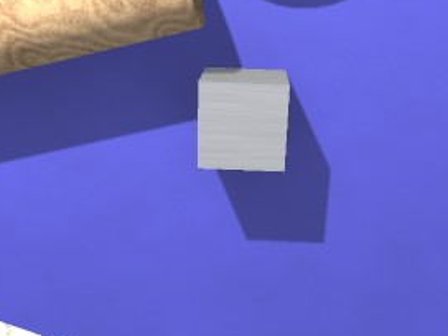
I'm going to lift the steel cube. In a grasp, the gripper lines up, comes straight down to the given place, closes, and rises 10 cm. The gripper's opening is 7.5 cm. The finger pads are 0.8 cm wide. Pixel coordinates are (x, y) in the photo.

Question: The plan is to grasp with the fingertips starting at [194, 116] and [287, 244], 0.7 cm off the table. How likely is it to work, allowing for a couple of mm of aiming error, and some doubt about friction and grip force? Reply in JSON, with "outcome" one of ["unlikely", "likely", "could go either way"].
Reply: {"outcome": "unlikely"}
